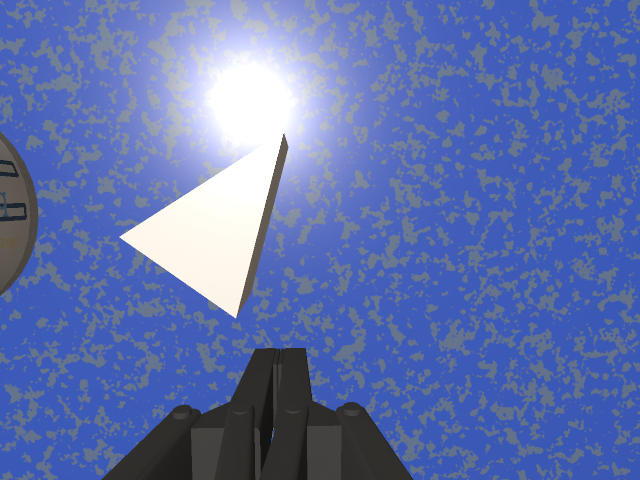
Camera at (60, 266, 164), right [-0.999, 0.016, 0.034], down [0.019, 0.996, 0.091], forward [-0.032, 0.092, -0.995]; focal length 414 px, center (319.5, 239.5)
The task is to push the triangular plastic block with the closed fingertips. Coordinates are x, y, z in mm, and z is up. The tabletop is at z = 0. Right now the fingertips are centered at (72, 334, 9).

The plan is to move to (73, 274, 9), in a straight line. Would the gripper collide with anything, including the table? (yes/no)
yes

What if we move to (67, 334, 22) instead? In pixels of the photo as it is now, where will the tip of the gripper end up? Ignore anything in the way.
(291, 392)
